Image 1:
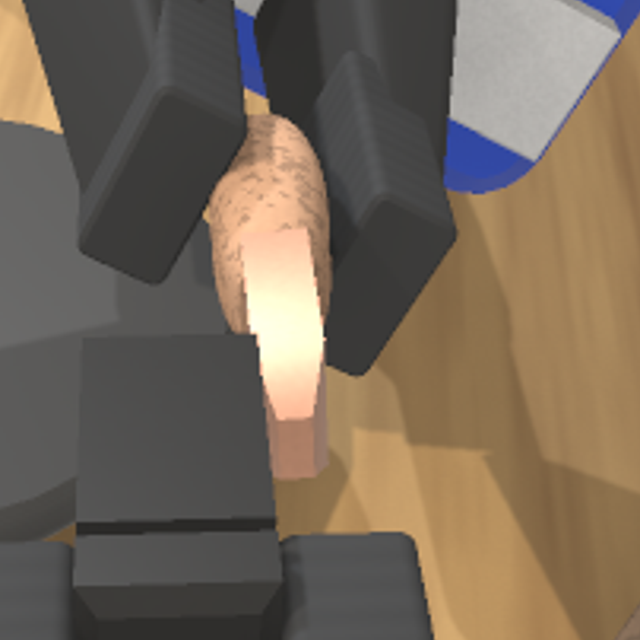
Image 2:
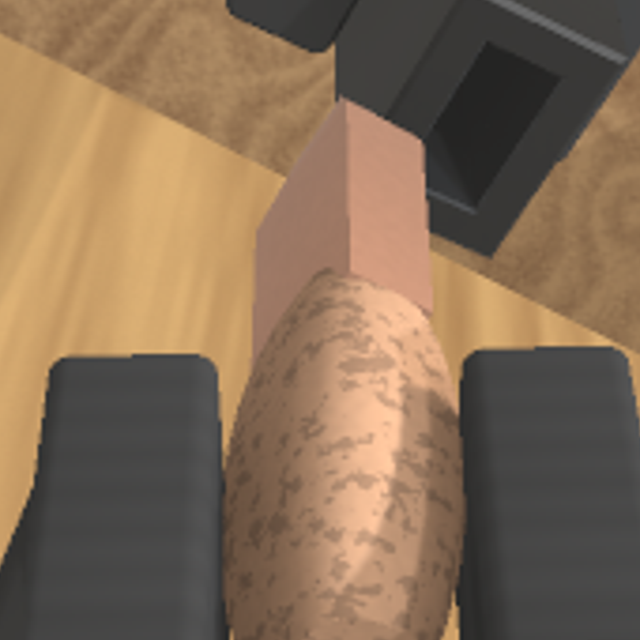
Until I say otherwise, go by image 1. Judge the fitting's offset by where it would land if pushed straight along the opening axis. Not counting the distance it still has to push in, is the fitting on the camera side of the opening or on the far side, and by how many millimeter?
On the far side, 4 mm.

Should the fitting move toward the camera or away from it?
toward

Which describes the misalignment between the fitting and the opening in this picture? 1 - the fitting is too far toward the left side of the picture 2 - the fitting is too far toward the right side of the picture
2

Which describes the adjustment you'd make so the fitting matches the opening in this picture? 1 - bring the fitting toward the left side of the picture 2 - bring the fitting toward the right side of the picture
1

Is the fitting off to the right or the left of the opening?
It's off to the right.
